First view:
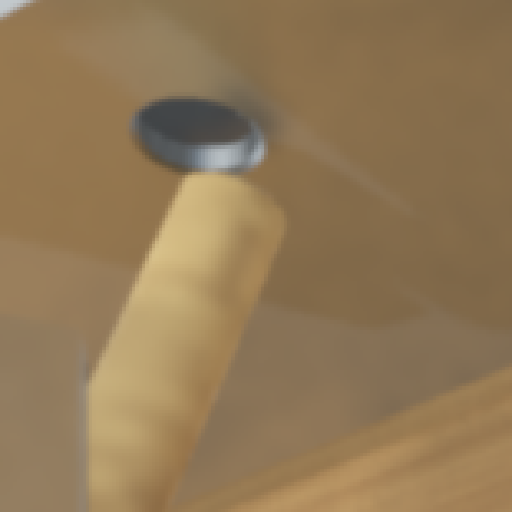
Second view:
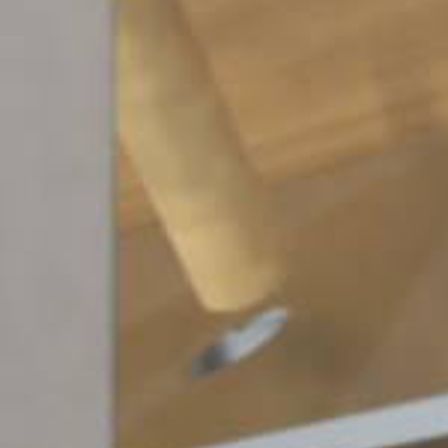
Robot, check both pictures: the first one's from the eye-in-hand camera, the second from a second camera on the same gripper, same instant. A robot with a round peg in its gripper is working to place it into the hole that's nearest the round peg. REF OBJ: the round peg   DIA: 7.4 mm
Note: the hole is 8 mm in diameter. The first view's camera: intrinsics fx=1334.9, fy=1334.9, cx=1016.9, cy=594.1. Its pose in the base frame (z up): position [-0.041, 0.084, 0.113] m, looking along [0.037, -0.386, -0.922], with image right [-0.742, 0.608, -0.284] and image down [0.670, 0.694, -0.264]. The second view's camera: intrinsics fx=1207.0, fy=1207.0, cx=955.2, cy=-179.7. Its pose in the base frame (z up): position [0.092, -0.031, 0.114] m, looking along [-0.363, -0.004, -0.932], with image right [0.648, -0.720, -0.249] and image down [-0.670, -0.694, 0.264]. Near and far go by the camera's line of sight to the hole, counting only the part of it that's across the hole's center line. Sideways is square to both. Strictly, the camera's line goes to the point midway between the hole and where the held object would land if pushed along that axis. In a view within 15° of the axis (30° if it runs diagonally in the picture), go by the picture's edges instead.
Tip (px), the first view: (239, 195)
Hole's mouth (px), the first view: (198, 139)
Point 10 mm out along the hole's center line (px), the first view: (203, 245)
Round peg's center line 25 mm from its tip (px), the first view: (117, 473)
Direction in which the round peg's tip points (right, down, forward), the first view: [0.11, -0.91, 0.40]
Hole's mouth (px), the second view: (236, 343)
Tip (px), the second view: (252, 286)
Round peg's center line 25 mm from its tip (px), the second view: (142, 46)
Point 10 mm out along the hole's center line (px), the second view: (178, 242)
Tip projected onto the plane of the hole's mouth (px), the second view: (269, 315)
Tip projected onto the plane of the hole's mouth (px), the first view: (237, 165)

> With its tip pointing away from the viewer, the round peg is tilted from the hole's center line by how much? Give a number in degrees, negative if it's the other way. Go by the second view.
21

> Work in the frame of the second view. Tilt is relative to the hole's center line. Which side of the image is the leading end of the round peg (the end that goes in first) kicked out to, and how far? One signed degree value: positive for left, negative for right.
3°

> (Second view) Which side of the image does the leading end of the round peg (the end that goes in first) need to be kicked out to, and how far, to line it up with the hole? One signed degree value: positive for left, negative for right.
-3°

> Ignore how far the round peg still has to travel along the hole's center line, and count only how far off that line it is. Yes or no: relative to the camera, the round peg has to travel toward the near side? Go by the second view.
Yes

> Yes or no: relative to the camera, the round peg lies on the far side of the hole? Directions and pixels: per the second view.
Yes
